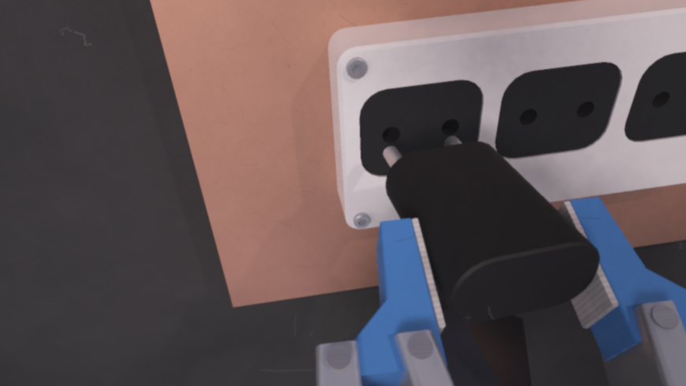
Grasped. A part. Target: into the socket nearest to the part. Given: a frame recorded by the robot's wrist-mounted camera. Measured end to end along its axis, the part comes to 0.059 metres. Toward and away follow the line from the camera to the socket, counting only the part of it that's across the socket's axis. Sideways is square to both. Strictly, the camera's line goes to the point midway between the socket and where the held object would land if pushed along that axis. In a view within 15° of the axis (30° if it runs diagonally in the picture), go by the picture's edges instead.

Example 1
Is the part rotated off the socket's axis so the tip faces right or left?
left
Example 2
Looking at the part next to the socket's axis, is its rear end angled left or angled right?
right
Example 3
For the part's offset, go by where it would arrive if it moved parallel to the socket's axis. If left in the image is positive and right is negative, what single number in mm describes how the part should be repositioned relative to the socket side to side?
-2.6 mm
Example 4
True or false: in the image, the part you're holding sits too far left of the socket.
True
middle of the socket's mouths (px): (420, 131)
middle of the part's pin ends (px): (420, 146)
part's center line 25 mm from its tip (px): (455, 192)
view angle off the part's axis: 36°
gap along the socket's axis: 9.0 mm
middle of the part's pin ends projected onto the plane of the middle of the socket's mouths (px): (411, 132)
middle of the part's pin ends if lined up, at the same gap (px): (429, 145)
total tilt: 4°
